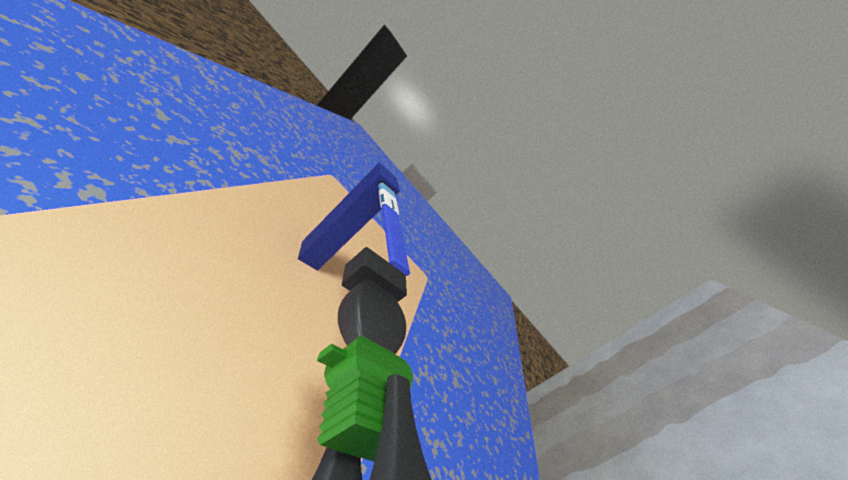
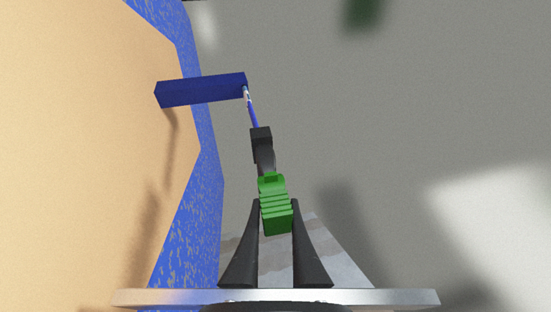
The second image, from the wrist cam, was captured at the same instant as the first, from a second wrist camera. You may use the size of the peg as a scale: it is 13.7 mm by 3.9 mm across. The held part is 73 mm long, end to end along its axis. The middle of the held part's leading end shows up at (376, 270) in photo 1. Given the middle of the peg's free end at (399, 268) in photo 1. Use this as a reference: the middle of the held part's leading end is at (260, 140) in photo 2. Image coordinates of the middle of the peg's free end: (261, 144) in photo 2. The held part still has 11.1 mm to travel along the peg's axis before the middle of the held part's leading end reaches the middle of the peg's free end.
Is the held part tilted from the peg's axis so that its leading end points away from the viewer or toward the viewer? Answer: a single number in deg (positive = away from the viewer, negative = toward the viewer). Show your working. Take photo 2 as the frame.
If it were straight, the held part would be seen about 42° from end-on
It's seen about 39° from end-on
Its tail end leans 42 - 39 = 3° toward the viewer, so its leading end points away from the viewer
Answer: +3

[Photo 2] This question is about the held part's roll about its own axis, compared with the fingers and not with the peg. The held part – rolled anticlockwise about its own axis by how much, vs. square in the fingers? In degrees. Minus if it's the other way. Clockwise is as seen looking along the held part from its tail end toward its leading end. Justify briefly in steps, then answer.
Across its leading end, its midline runs from (250, 141) to (270, 138)
Square in the fingers, that would run from (250, 141) to (270, 139)
So it's rolled about 1° anticlockwise
Answer: +1

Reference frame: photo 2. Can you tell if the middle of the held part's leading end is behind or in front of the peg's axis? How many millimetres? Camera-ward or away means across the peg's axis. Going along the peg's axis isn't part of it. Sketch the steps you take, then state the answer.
Photo 2: leading end at (260, 140), peg at (261, 144)
Photo 1: leading end at (376, 270), peg at (399, 268)
Let g be the gap along the axis, d the offset away from photo 2's camera, and s the offset to the right in photo 2
s ≈ 0.4 mm
In photo 2 it looks -3.4 mm out along the axis: 0.68 g + 0.73 d = -3.4
In photo 1 it looks -10.9 mm across the axis (right is positive): 0.74 d + 0.67 s = -10.9
Solving: g = 11.2 mm, d = -15.1 mm
Answer: in front, 15.1 mm

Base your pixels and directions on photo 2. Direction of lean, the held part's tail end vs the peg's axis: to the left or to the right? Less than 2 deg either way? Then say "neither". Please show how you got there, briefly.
Leading end at (260, 140)
50 mm back along its center line: (271, 191)
If it were straight, that would be at (277, 192)
The difference has a component of 5.5 px to the left
At about 1.65 px/mm, that's 5.5 / 1.65 = 3.3 mm
Its tail end leans asin(3.3 / 50) = 4° that way, so its leading end points to the right
Answer: left
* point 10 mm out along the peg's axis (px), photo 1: (402, 281)
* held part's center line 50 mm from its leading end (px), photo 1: (370, 369)
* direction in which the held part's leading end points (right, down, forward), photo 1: [-0.09, -0.57, 0.82]
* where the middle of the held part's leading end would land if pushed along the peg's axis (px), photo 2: (257, 131)
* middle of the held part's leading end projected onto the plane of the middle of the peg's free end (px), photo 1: (375, 256)

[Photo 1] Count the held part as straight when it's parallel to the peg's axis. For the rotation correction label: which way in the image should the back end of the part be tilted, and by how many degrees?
Right, 5°
